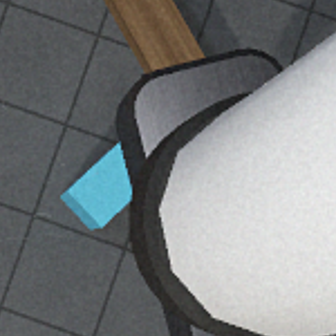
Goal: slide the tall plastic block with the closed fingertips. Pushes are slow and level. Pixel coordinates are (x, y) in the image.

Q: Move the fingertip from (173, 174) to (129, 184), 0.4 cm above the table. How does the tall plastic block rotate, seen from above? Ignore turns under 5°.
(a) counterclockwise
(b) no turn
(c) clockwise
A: b
